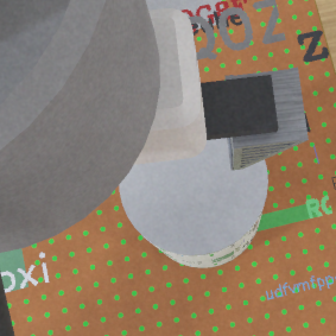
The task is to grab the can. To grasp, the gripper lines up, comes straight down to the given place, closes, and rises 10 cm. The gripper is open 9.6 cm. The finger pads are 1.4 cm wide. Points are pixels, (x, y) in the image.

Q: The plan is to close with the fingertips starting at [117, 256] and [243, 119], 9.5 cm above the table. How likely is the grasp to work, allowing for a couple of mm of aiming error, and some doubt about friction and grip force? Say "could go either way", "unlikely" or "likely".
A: likely
